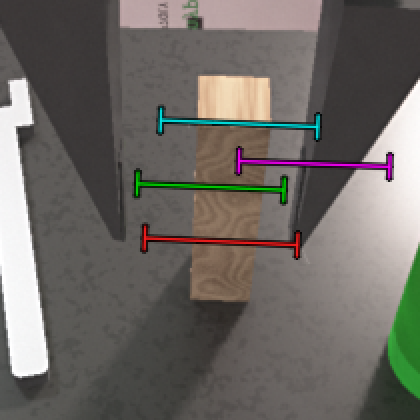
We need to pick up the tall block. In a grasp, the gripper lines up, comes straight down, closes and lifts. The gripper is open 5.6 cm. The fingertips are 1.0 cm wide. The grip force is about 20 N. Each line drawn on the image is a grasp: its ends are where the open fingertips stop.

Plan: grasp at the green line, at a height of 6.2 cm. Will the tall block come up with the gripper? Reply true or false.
true
